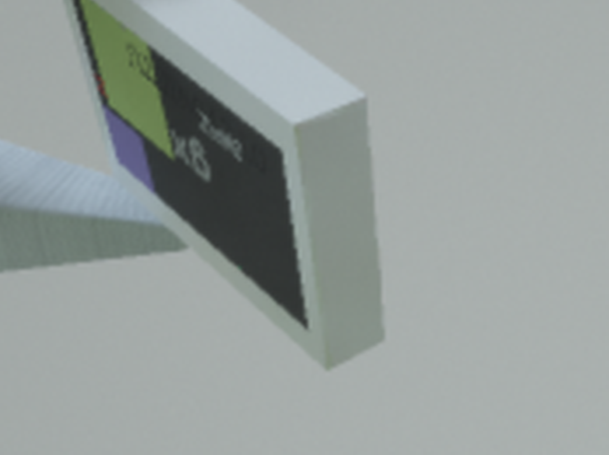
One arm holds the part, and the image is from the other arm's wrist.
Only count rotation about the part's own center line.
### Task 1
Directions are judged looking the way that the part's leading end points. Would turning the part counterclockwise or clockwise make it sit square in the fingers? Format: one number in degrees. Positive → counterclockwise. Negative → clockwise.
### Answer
5
